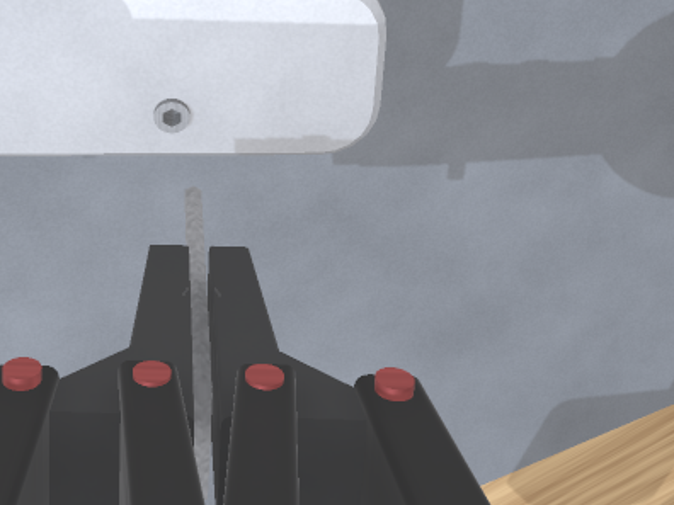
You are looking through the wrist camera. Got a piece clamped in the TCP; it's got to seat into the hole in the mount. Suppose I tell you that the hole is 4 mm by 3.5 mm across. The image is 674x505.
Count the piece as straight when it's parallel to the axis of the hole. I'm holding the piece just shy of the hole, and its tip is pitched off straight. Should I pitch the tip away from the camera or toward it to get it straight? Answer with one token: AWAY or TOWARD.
TOWARD

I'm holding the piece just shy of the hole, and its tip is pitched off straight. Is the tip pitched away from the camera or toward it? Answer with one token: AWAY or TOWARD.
AWAY

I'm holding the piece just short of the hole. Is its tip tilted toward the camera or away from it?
Away from the camera.

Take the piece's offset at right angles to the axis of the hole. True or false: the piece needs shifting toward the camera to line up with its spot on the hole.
True

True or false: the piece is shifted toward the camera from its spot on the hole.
False

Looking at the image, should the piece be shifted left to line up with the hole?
Yes
